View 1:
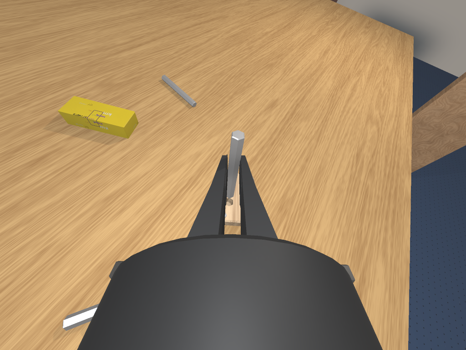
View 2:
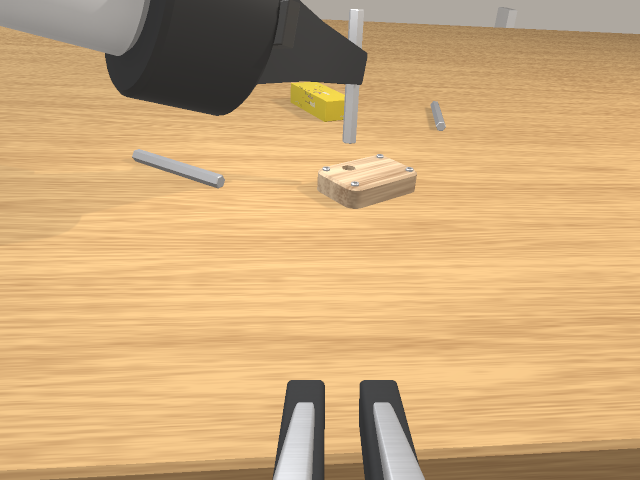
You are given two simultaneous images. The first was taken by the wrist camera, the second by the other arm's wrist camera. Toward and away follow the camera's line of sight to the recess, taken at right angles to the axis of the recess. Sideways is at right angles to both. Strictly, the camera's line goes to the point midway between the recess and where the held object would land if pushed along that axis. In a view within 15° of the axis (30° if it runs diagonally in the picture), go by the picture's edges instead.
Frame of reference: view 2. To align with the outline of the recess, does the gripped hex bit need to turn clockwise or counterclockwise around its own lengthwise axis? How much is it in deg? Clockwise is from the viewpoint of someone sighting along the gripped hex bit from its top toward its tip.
0 deg

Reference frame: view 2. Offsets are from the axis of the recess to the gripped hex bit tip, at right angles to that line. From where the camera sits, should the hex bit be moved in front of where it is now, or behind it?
in front

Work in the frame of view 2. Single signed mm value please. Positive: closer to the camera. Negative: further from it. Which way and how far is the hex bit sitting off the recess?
-2.1

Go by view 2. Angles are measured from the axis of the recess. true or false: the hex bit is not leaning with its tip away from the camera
true

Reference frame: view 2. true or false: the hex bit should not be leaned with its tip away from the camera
false

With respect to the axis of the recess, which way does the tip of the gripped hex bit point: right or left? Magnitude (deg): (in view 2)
right, 1 deg
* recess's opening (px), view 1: (229, 201)
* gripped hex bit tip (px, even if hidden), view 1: (229, 194)
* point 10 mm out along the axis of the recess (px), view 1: (230, 197)
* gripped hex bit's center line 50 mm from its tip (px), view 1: (234, 158)
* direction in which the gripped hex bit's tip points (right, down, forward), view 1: [-0.09, 0.57, 0.82]
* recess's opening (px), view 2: (348, 167)
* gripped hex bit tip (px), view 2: (349, 142)
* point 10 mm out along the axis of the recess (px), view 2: (350, 152)
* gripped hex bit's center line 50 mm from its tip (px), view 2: (354, 52)
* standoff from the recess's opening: 1.51 cm
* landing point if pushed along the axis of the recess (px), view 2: (347, 166)
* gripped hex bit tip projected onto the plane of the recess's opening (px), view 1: (226, 201)

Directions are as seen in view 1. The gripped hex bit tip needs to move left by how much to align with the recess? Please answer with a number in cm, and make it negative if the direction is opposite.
-0.23

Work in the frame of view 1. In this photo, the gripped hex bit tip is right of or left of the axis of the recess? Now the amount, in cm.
left, 0.23 cm
